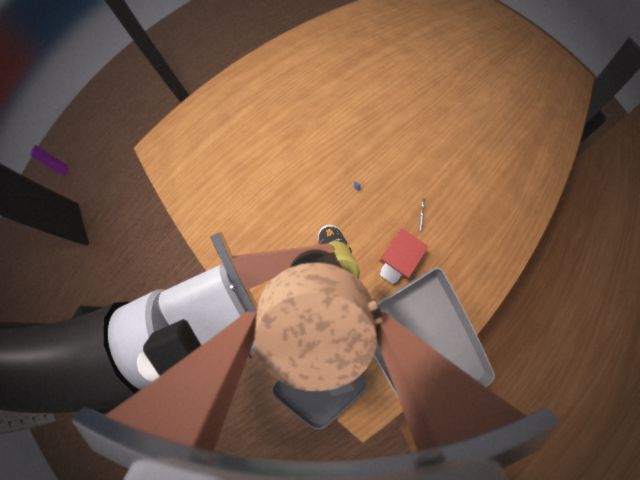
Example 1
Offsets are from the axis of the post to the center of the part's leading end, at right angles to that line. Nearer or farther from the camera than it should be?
nearer
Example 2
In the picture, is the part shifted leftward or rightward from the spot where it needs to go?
It's shifted leftward.
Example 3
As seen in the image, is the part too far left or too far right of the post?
Too far left
